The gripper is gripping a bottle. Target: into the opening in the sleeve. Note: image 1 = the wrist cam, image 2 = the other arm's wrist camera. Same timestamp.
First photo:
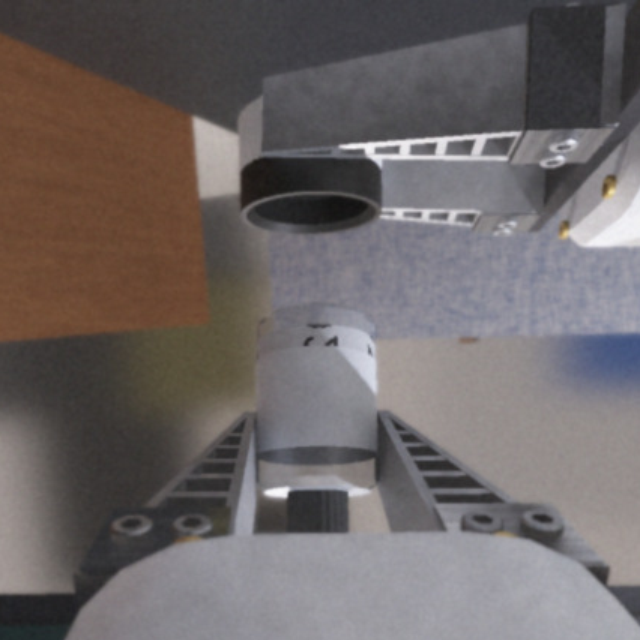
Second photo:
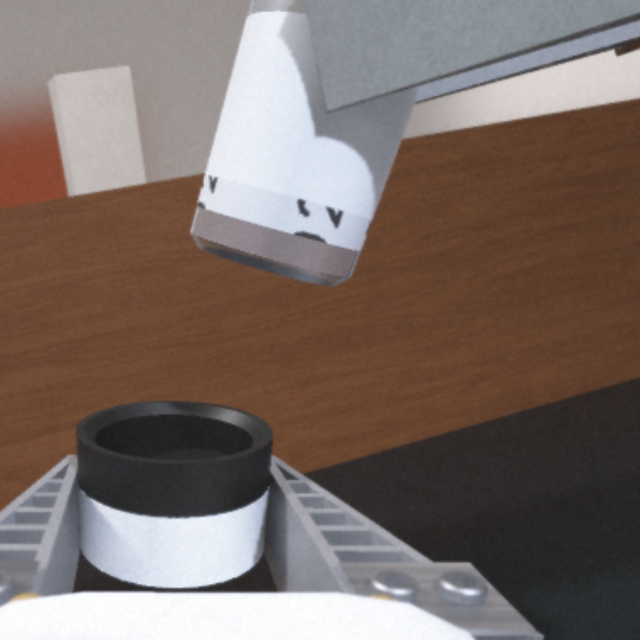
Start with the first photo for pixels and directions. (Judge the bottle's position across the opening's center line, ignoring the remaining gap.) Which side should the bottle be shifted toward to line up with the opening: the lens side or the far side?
the far side
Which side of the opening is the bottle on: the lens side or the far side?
the lens side
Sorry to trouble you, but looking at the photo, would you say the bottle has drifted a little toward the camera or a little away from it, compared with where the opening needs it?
toward
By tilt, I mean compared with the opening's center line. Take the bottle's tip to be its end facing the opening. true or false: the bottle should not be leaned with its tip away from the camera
true
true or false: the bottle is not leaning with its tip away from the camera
false
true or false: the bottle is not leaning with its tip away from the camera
false
